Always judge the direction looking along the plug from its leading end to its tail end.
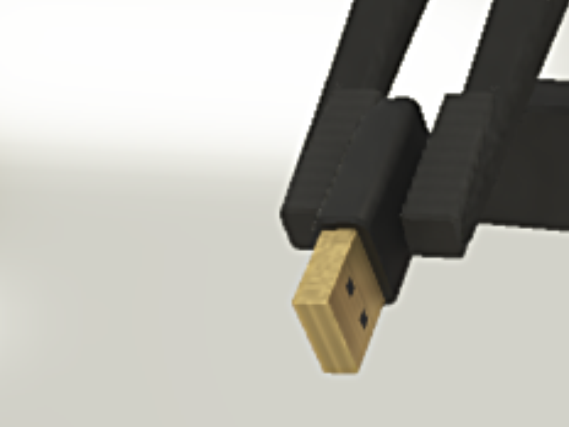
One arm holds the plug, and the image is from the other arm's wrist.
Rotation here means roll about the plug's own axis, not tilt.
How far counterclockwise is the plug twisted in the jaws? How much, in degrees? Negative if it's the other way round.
6

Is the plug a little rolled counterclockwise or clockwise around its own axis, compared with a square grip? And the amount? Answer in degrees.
6° counterclockwise
